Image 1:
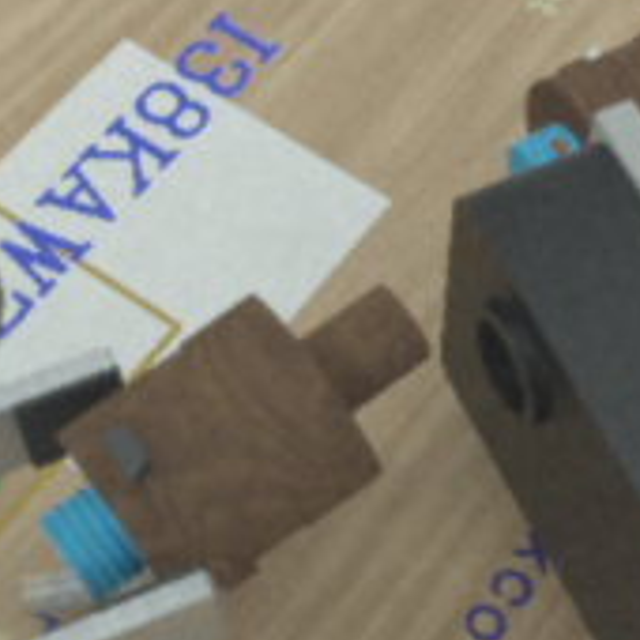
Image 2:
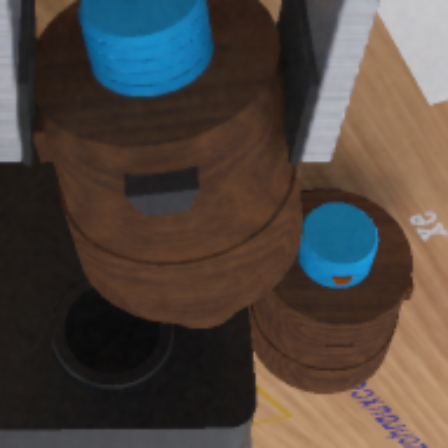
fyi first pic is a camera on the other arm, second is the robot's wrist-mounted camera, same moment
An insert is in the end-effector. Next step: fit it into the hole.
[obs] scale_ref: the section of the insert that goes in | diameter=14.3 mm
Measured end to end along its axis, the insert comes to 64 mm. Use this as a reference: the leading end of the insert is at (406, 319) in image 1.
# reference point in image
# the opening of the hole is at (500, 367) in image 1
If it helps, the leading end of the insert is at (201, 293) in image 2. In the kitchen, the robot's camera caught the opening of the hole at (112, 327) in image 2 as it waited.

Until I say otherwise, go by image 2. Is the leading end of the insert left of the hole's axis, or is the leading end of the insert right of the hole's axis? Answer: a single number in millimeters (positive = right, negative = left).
15

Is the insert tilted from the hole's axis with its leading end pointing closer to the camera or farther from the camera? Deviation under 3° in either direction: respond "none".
closer

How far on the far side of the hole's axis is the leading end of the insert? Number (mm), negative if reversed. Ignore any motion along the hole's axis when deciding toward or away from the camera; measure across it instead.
3

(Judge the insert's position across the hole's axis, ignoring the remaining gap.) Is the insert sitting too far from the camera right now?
Yes

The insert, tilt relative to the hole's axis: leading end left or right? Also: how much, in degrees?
11° right

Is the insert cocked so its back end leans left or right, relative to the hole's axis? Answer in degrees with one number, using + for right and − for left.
-11
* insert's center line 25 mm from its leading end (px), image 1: (276, 411)
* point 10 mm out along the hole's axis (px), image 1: (442, 392)
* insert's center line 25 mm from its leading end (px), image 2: (181, 195)
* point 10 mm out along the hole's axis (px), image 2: (111, 301)
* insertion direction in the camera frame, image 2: [0.02, 0.61, 0.79]
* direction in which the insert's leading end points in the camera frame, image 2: [0.19, 0.72, 0.66]
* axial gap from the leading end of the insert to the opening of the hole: 9 mm
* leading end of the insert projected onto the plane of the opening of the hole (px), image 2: (198, 317)
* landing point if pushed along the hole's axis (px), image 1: (456, 298)

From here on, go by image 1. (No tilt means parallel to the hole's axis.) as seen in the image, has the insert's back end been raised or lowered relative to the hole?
it's been lowered.

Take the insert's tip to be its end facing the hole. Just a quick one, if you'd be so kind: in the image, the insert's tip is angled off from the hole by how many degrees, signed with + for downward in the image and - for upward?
-13°

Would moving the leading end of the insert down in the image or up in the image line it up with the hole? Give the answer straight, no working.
down

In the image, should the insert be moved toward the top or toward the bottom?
Bottom
